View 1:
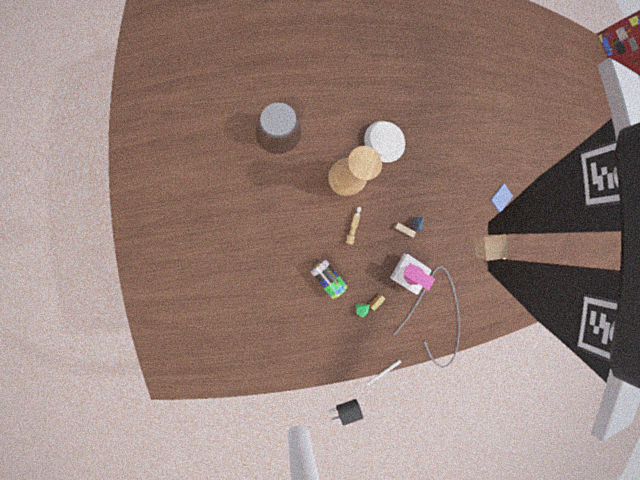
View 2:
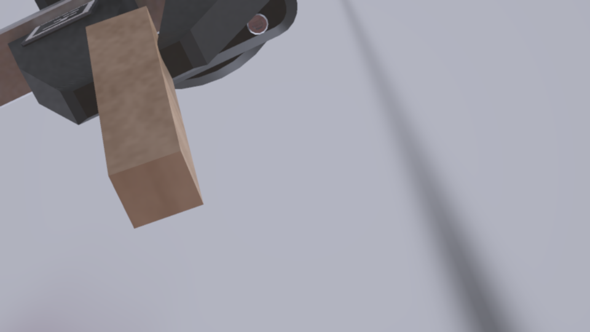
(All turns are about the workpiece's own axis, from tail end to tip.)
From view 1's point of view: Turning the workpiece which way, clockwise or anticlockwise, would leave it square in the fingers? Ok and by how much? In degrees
7° clockwise
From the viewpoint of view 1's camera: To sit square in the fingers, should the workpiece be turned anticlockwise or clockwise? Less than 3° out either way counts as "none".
Clockwise
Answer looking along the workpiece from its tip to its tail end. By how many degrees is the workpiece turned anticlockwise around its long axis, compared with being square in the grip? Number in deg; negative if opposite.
-7
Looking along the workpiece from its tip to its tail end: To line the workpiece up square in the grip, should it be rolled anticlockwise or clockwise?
Anticlockwise
